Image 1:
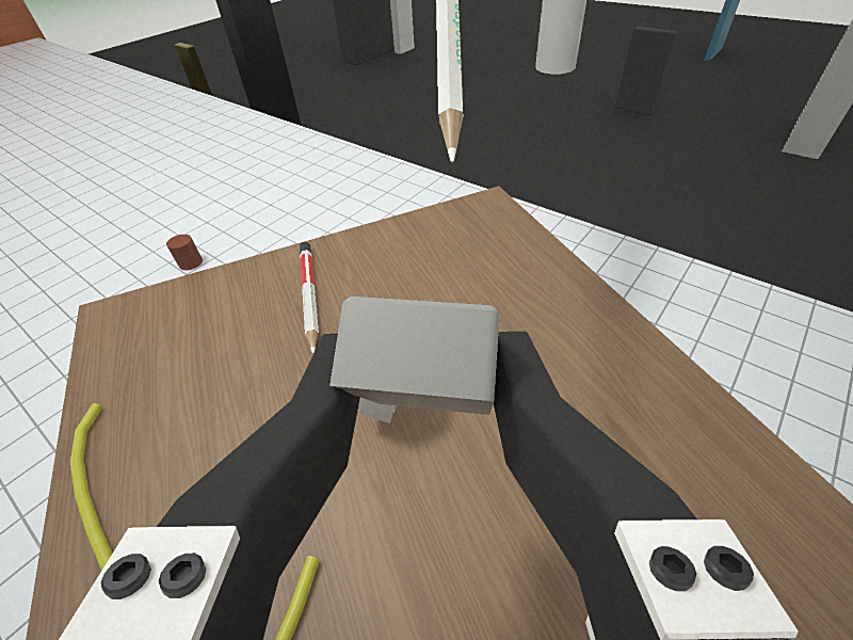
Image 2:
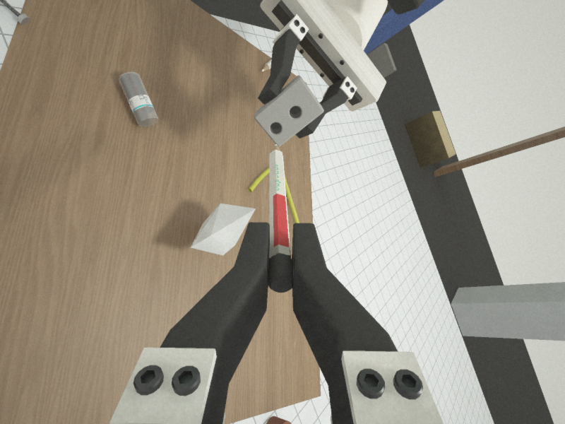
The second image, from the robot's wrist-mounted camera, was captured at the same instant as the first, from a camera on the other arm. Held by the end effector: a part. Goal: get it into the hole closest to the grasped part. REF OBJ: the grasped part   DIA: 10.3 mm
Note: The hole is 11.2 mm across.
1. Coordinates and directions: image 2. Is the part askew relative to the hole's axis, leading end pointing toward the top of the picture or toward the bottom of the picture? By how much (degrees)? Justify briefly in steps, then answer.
Leading end at (275, 144)
50 mm back along its center line: (277, 178)
If it were straight, that would be at (273, 169)
The difference has a component of 8.9 px toward the bottom of the picture
At about 1.52 px/mm, that's 8.9 / 1.52 = 5.9 mm
Its tail end leans asin(5.9 / 50) = 7° that way, so its leading end points toward the top of the picture
Answer: up, 7°
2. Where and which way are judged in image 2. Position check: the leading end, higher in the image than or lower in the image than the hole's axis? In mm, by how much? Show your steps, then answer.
Leading end at (275, 144), hole at (275, 128)
Gap along the axis ≈ 65.0 mm
Pushed straight in, it lands at (277, 124)
Its miss has a component of 4.4 px toward the top of the picture
Scale that way ≈ 1.07 px/mm
Offset = 4.4 / 1.07 = 4.1 mm
Answer: higher, 4.1 mm
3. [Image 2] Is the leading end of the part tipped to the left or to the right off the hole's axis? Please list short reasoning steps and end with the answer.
Leading end at (275, 144)
50 mm back along its center line: (277, 178)
If it were straight, that would be at (273, 169)
The difference has a component of 3.3 px to the right
At about 1.63 px/mm, that's 3.3 / 1.63 = 2.0 mm
Its tail end leans asin(2.0 / 50) = 2° that way, so its leading end points to the left
Answer: left
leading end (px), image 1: (452, 161)
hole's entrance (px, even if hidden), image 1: (429, 339)
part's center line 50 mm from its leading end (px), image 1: (449, 53)
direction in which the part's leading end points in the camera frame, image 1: [0.01, 0.95, -0.30]
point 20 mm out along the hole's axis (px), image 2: (275, 134)
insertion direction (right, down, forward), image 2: [0.01, -0.50, 0.87]
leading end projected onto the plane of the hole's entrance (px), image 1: (434, 337)
